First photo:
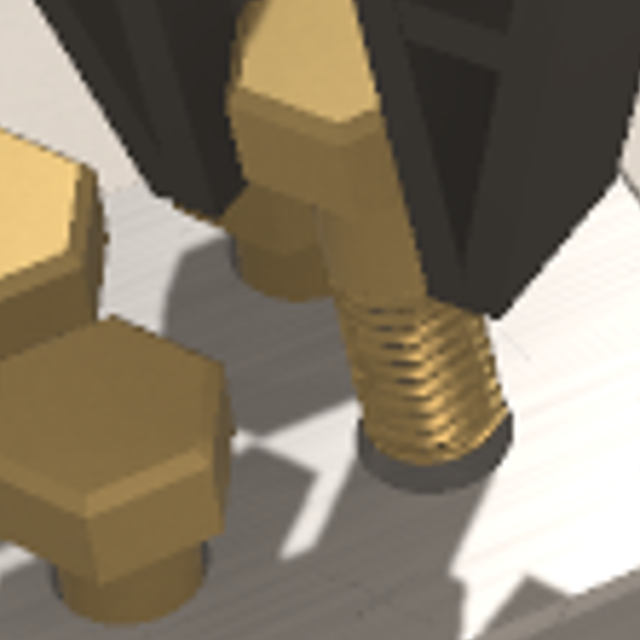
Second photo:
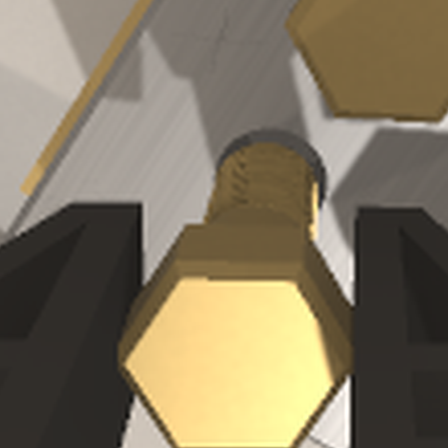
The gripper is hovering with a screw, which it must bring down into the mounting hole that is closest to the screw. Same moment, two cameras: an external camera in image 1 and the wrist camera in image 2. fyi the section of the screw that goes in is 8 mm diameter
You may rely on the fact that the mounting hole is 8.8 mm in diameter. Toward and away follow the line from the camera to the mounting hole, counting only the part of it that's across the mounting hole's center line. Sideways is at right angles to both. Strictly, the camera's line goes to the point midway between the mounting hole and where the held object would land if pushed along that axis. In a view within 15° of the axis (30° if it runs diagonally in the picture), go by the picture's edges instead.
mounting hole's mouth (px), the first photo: (434, 433)
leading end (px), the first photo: (434, 415)
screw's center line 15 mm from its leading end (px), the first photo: (389, 215)
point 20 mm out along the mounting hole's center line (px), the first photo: (396, 174)
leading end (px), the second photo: (266, 188)
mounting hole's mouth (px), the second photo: (271, 181)
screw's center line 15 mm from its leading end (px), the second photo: (252, 272)
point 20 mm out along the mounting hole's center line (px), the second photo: (229, 295)
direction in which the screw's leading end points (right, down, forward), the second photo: [-0.11, -0.30, 0.95]
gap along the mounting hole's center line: 1.5 mm
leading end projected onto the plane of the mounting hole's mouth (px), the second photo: (269, 181)
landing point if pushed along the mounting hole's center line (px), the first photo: (436, 434)
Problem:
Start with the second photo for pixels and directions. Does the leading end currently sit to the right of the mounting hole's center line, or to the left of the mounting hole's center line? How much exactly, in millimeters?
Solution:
0.1 mm left
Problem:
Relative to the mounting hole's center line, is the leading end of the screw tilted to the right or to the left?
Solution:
left
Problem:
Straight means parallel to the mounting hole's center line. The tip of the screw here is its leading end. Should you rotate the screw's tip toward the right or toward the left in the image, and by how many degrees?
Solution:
Toward the right, 4°
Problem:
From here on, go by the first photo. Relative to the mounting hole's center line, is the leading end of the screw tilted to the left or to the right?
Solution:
right
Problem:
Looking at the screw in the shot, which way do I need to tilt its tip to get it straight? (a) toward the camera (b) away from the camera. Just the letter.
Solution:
b
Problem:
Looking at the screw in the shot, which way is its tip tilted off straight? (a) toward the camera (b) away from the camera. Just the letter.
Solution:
a
